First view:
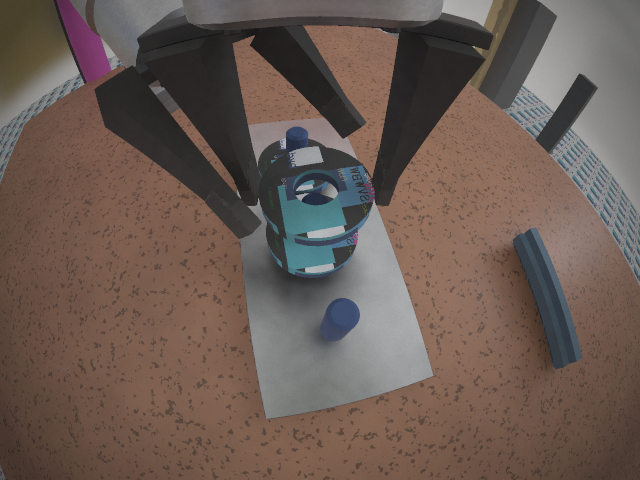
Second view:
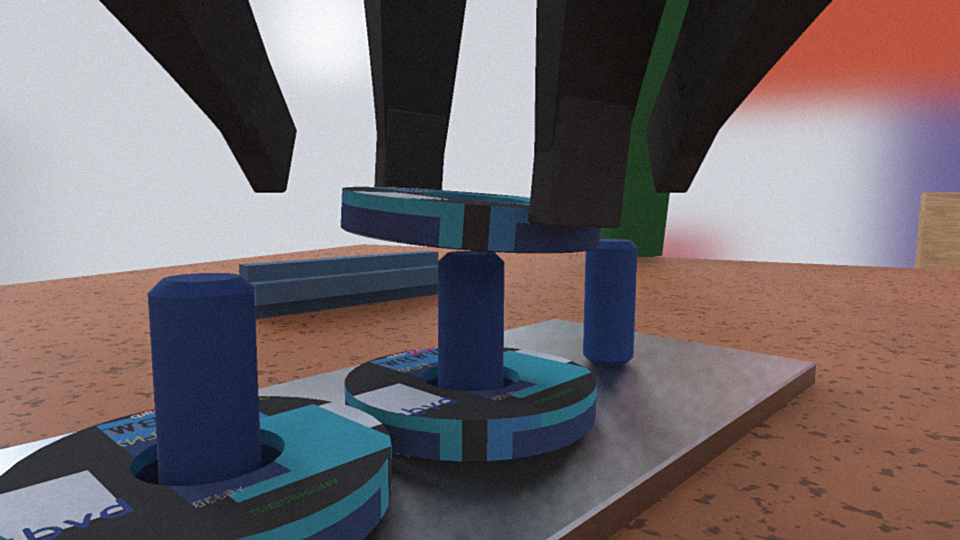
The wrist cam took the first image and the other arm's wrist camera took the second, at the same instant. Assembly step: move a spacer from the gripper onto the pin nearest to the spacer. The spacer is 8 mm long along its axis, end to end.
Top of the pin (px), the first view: (315, 201)
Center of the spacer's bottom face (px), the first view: (316, 196)
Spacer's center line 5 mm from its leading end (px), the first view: (316, 190)
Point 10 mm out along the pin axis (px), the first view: (316, 189)
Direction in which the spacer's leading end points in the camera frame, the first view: [0.00, 0.46, 0.89]
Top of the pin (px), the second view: (471, 252)
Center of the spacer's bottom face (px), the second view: (470, 234)
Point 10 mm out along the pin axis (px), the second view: (471, 207)
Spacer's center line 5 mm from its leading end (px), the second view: (471, 211)
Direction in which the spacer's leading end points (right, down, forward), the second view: [-0.08, 0.98, 0.17]
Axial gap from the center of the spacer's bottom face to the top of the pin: 4.1 mm
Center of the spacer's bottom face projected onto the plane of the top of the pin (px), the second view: (470, 252)
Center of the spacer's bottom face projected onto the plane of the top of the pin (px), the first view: (315, 201)

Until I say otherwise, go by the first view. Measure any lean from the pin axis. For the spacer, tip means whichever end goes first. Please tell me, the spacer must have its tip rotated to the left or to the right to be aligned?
To the left.

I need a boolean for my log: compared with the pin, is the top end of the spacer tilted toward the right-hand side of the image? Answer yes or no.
no

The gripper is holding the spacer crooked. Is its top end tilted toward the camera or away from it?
toward

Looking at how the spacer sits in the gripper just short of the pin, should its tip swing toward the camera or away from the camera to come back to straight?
Its tip should swing 2° toward the camera.
